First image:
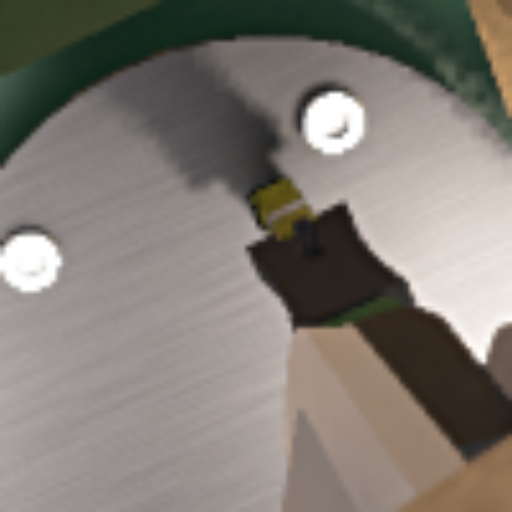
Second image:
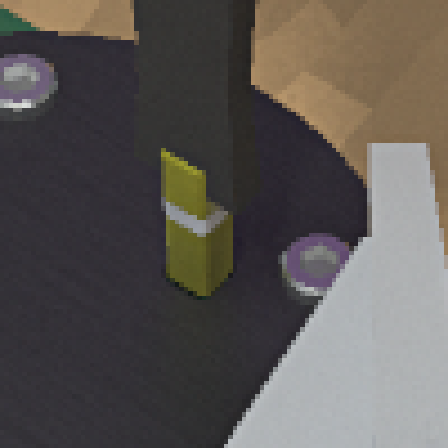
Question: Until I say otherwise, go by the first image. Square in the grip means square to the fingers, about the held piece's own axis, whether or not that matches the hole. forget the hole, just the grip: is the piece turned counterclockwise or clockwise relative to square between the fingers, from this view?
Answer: counterclockwise
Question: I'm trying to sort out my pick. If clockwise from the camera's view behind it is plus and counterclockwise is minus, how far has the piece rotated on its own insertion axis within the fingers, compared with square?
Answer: -25°
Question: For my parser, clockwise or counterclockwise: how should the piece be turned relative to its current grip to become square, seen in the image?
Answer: clockwise
